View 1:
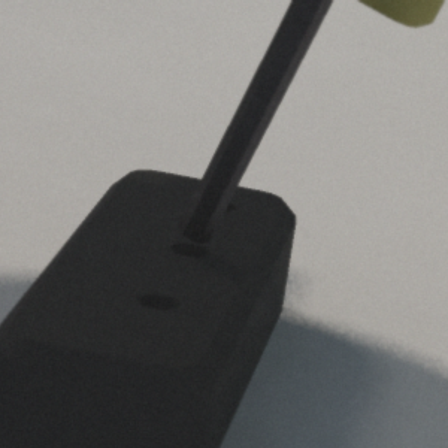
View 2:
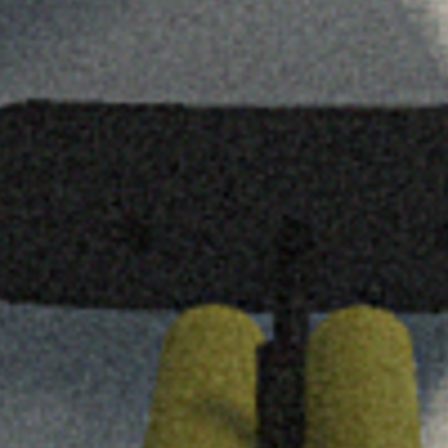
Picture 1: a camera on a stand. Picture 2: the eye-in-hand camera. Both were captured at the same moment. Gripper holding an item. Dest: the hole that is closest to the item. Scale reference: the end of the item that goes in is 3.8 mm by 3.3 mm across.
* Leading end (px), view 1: (192, 235)
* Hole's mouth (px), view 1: (190, 250)
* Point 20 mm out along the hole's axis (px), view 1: (215, 66)
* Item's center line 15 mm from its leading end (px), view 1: (254, 113)
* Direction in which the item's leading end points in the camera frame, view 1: [-0.44, 0.76, 0.47]
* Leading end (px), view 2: (295, 242)
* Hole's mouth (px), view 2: (294, 239)
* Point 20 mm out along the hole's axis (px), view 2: (292, 273)
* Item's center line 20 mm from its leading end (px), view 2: (291, 340)
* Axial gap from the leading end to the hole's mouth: 1.7 mm
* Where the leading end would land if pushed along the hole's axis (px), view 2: (295, 239)
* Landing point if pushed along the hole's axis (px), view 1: (190, 250)

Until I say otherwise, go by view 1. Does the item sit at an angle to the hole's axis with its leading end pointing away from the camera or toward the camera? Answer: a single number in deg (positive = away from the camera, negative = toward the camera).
3

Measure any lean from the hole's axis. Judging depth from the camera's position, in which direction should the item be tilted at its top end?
Away from the camera's position

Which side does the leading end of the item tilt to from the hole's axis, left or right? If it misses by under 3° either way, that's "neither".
Left

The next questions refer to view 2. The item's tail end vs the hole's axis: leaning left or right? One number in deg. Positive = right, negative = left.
0

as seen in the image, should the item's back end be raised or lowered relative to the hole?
it should be raised.
